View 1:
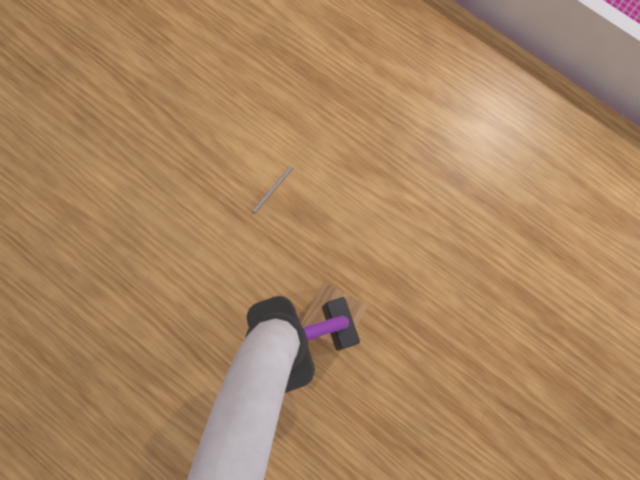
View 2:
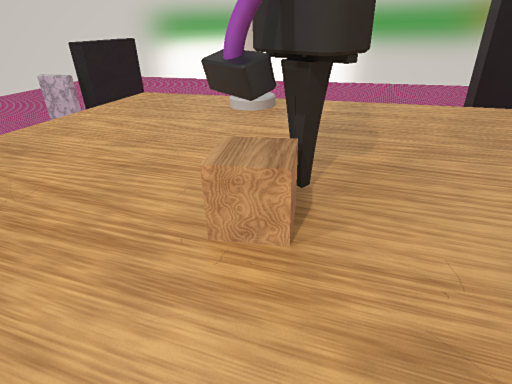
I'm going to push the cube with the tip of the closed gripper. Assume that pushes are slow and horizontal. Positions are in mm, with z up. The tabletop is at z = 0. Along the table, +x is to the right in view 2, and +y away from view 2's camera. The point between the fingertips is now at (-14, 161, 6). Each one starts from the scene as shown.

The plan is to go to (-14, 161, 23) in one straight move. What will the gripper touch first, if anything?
Nothing

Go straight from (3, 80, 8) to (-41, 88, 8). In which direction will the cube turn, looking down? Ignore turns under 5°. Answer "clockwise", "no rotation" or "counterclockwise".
clockwise

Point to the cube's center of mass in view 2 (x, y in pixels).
(254, 187)

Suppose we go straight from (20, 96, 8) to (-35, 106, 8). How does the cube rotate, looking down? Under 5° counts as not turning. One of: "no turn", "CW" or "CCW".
no turn

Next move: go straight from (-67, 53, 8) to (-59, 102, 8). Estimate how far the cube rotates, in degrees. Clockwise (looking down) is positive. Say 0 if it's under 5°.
0

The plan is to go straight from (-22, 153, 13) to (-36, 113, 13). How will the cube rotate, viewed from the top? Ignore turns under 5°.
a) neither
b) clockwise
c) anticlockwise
b

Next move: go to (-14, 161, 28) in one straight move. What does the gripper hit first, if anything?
Nothing

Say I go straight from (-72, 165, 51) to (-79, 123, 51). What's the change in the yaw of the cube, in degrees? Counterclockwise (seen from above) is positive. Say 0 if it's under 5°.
27

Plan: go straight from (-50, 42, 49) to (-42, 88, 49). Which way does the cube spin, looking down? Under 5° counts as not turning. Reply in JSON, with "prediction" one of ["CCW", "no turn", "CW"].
{"prediction": "CCW"}

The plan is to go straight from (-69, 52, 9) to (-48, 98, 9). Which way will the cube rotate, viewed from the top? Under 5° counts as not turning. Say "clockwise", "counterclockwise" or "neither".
counterclockwise

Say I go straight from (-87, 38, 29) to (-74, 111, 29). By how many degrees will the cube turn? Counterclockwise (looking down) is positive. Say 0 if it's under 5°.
-33

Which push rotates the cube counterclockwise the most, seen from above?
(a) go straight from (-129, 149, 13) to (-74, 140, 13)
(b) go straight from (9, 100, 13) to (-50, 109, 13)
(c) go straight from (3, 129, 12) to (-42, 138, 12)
(c)

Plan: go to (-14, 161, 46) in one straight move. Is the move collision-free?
Yes.
